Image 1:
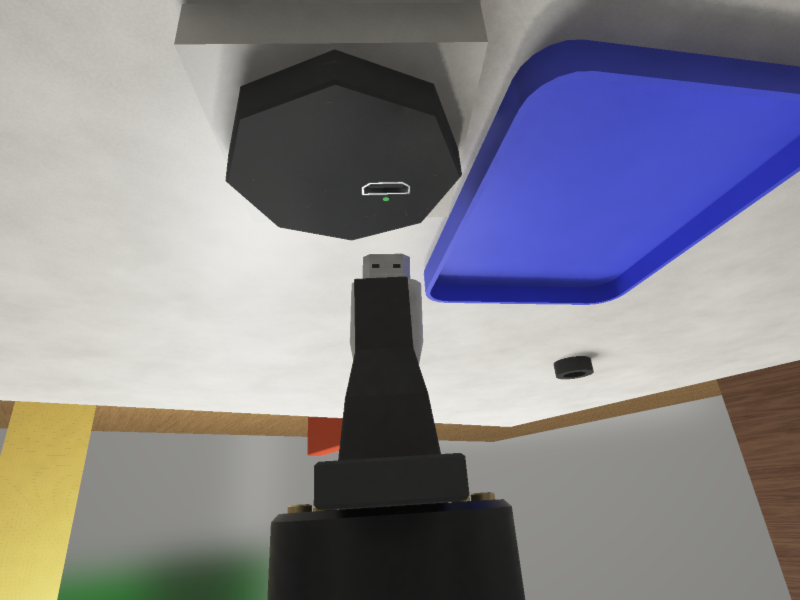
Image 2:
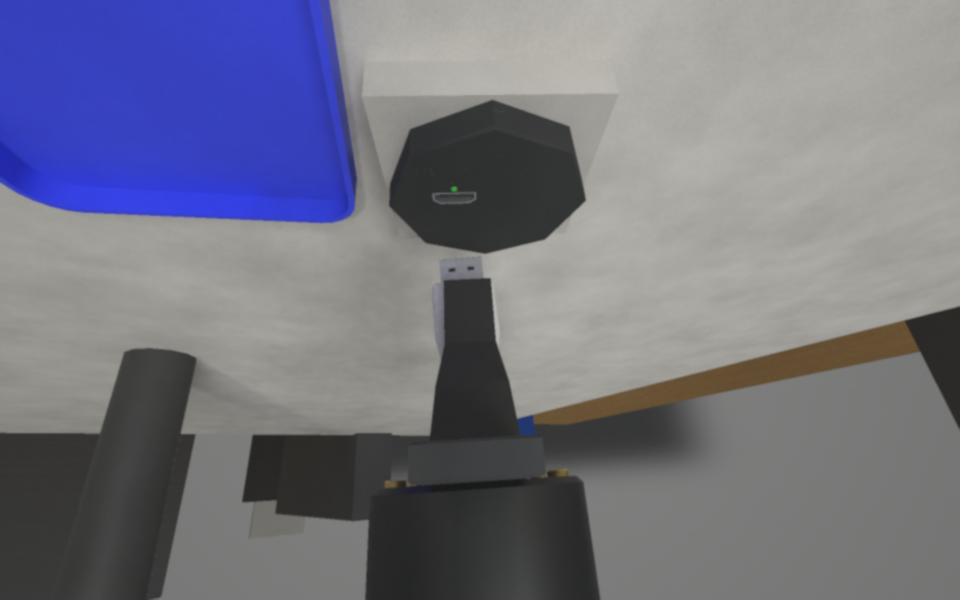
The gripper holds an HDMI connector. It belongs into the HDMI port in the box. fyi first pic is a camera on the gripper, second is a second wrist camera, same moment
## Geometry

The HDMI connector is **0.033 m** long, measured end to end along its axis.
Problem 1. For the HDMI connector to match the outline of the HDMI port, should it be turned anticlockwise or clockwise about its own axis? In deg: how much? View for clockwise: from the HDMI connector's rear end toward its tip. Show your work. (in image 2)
Across its tip, its midline runs from (439,263) to (481,259)
Matched to the HDMI port, that would run from (439,262) to (481,259)
So it's rolled about 1° anticlockwise
So: 1 degree clockwise
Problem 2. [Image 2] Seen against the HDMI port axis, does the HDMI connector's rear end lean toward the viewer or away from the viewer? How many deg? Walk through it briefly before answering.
If it were straight, the HDMI connector would be seen about 61° from end-on
It's seen about 61° from end-on
Its rear end leans 61 - 61 = 0°
So: 0 degrees
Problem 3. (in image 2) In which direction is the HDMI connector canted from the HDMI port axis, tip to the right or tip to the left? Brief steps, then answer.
Tip at (460,261)
10 mm back along its center line: (463,287)
If it were straight, that would be at (461,287)
The difference has a component of 1.4 px to the right
At about 3.05 px/mm, that's 1.4 / 3.05 = 0.5 mm
Its rear end leans asin(0.5 / 10) = 3° that way, so its tip points to the left
So: left
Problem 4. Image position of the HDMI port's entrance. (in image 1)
(386,188)
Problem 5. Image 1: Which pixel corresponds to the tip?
(386,257)
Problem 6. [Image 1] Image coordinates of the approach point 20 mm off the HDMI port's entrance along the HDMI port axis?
(389,241)
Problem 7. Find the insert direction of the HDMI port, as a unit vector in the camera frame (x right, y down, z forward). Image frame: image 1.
[-0.06, -0.91, 0.41]
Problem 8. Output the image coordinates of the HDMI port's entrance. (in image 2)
(454,198)
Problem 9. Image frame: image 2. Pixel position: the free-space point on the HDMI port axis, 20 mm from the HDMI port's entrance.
(456,245)
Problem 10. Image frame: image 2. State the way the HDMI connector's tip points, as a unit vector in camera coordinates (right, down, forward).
[-0.11, -0.91, 0.40]
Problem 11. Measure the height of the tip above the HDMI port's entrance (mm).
25.7
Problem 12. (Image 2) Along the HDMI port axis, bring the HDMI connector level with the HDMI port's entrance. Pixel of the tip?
(457,199)
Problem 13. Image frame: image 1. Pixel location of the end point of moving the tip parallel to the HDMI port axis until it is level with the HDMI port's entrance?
(382,187)
